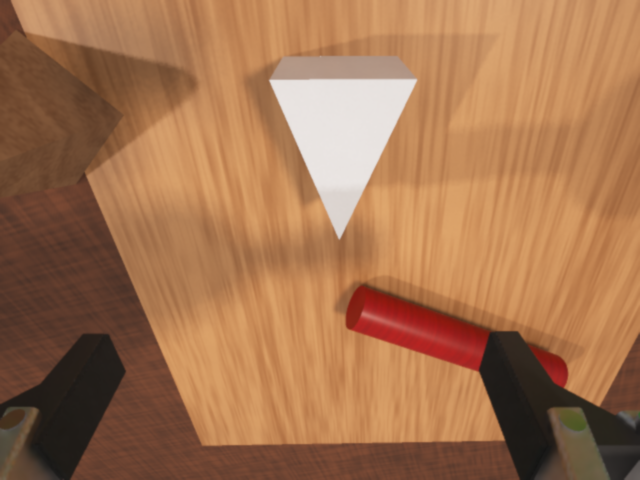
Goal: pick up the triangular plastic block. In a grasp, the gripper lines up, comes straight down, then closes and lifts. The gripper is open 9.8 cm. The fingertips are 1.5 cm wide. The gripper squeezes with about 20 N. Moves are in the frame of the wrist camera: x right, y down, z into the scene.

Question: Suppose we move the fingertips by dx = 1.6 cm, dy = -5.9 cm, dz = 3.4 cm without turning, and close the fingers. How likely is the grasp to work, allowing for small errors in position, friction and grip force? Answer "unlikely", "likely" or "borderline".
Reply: likely

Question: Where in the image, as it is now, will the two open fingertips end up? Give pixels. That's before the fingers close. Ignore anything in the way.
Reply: (210, 161) and (488, 155)

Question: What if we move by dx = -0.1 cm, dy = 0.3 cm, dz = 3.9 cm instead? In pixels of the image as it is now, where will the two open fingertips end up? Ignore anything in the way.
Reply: (170, 329) and (436, 327)

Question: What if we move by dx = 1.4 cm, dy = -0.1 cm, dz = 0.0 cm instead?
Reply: (168, 348) and (535, 346)

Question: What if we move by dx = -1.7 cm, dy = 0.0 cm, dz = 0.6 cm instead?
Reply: (71, 347) and (415, 345)
